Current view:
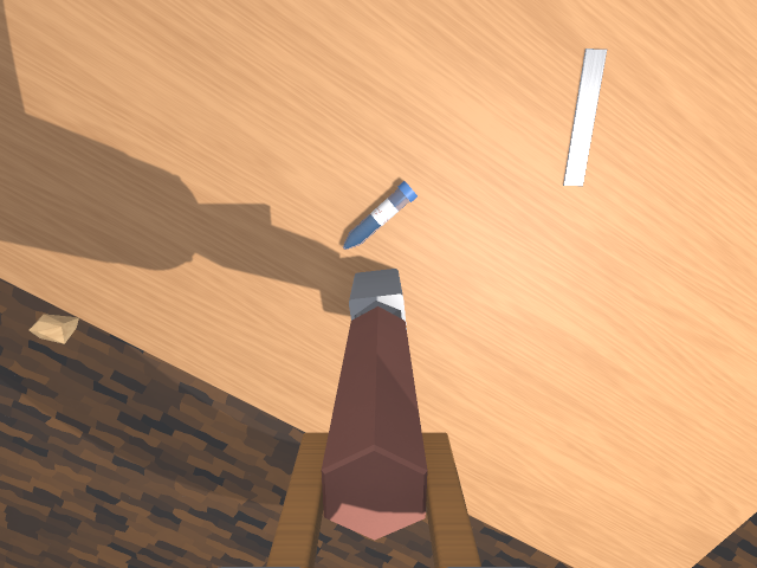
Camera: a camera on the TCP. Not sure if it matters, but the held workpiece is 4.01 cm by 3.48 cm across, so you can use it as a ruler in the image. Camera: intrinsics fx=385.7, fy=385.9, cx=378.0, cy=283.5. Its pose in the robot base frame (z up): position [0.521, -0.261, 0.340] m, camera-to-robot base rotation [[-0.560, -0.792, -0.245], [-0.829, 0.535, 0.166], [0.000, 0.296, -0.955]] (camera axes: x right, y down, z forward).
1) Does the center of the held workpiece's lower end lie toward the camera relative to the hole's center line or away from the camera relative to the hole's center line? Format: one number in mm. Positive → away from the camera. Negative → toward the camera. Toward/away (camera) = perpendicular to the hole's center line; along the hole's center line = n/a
-9.8
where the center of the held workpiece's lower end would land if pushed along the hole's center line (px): (378, 313)
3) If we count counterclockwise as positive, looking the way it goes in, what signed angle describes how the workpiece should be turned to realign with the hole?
7°
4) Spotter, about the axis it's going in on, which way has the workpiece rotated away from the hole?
Clockwise
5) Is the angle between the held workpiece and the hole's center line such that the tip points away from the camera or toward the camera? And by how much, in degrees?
0 degrees
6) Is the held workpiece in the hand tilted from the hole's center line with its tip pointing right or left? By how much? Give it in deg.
right, 1 degree
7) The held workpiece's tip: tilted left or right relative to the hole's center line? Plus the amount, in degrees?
right, 1 degree
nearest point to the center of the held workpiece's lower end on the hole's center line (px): (379, 348)
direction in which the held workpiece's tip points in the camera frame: [0.01, -0.30, 0.96]
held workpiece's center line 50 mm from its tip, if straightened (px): (378, 374)
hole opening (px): (379, 325)
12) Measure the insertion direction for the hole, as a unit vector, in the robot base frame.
[0.00, 0.00, -1.00]
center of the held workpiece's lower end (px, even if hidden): (378, 334)
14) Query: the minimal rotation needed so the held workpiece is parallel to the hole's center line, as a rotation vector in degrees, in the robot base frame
[0, 0, 0]
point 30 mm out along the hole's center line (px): (379, 343)
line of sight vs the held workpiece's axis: 25 degrees
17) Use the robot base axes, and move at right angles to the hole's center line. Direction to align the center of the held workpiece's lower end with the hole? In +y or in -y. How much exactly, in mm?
+y, 4.9 mm
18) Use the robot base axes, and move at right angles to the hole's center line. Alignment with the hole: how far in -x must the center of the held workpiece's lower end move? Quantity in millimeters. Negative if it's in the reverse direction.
8.5
